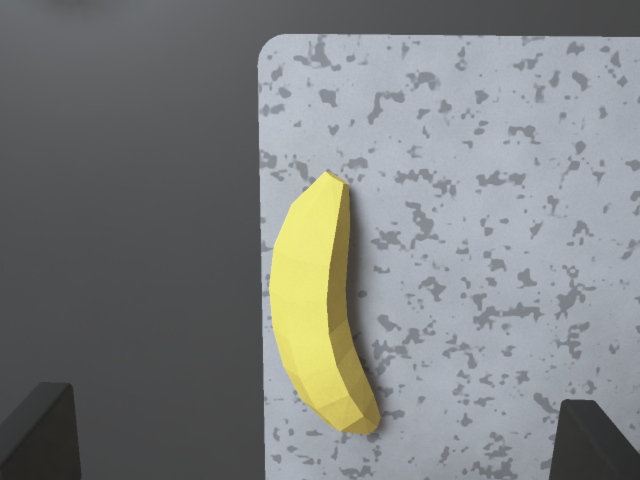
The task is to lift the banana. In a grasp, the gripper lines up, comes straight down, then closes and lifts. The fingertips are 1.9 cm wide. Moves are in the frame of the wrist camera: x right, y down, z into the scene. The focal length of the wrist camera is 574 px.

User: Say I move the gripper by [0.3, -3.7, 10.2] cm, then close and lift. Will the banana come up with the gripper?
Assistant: Yes

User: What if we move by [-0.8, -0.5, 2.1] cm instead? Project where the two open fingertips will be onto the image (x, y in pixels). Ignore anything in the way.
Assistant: [79, 380] and [480, 393]

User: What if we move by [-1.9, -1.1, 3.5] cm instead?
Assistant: [61, 343] and [423, 355]

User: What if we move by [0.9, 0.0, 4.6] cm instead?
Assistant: [179, 376] and [516, 387]

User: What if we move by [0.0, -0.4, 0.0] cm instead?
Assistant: [78, 412] and [552, 428]
